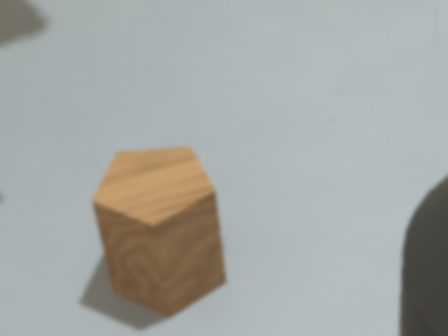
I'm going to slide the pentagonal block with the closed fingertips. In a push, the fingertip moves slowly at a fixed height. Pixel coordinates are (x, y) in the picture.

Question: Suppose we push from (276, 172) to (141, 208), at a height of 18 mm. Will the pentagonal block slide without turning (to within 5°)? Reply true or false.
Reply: false
